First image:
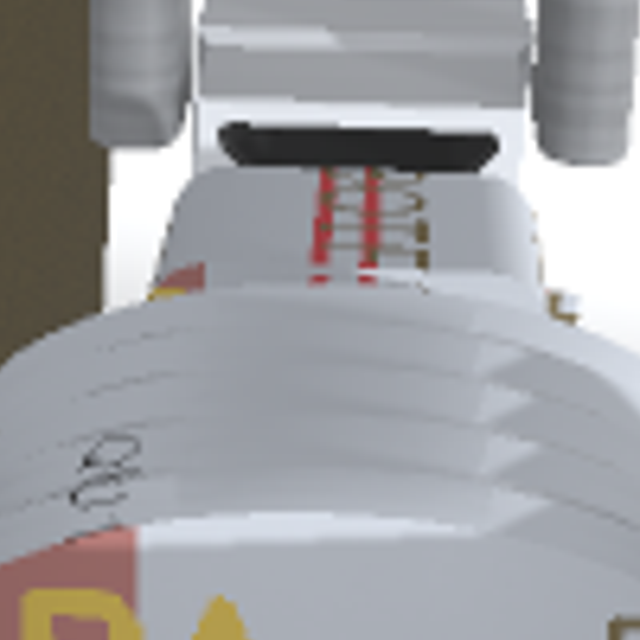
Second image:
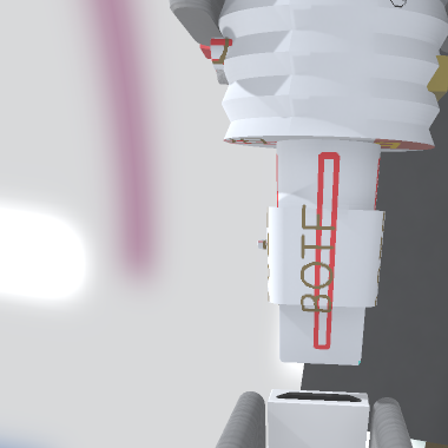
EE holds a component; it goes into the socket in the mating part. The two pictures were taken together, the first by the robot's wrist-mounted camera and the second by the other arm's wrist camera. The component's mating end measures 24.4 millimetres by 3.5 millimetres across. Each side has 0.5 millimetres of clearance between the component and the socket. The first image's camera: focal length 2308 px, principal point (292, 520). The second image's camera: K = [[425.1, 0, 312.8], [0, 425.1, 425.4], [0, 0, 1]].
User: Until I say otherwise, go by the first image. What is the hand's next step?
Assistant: It's lined up and straight, so push it straight in.

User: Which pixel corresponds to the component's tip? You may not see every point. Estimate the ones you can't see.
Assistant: (356, 194)

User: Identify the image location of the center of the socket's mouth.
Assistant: (357, 157)

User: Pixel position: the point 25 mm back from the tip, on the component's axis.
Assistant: (350, 293)

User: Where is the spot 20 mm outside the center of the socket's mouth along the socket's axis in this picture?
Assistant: (353, 226)

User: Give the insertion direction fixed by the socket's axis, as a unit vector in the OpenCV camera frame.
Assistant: [0.04, -0.44, 0.90]

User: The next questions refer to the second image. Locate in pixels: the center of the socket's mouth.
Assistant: (319, 396)

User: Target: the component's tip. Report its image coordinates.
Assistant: (319, 362)

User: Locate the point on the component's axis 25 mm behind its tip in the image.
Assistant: (323, 275)

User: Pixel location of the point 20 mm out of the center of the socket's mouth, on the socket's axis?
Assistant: (321, 333)

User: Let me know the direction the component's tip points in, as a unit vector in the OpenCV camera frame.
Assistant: [-0.03, 0.89, 0.45]

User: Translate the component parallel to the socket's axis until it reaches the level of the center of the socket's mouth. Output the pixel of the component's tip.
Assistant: (318, 396)

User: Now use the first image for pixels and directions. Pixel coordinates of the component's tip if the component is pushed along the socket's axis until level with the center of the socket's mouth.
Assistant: (359, 156)
